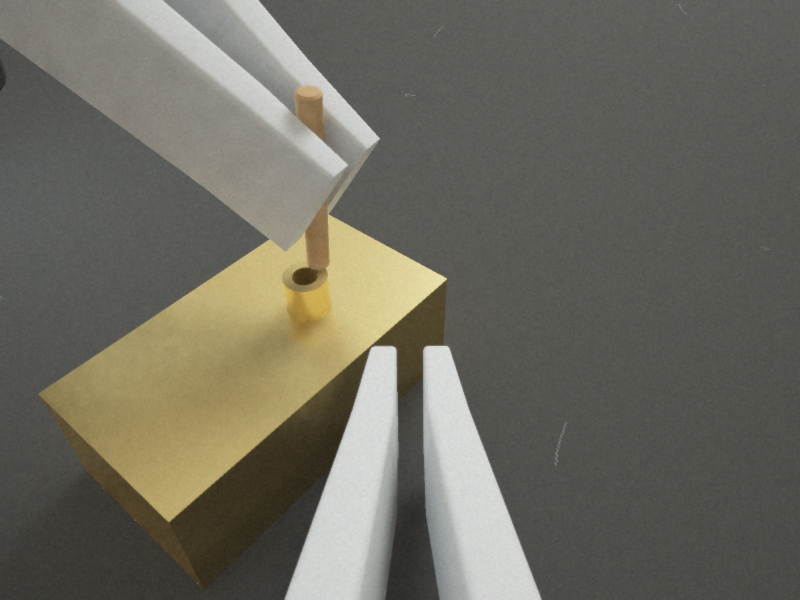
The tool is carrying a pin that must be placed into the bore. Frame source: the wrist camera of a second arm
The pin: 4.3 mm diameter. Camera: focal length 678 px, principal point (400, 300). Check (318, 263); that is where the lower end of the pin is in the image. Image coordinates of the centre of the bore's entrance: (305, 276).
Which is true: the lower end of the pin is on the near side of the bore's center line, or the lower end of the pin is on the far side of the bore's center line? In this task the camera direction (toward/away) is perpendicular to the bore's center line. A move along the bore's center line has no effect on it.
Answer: far side
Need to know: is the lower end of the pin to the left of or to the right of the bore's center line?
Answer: right
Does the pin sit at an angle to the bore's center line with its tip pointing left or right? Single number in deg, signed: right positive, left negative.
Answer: -3
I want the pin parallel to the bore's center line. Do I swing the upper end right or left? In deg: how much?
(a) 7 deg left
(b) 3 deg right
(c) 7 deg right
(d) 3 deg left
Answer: d
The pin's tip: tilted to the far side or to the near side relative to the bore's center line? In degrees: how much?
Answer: far side, 2 deg
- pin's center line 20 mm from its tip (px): (313, 178)
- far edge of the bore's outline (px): (304, 267)
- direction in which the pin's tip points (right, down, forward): [-0.04, 0.69, 0.73]
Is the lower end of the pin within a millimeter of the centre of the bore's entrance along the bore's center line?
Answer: yes
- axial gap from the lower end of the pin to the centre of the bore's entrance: 0.03 cm
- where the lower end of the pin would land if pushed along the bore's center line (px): (318, 264)
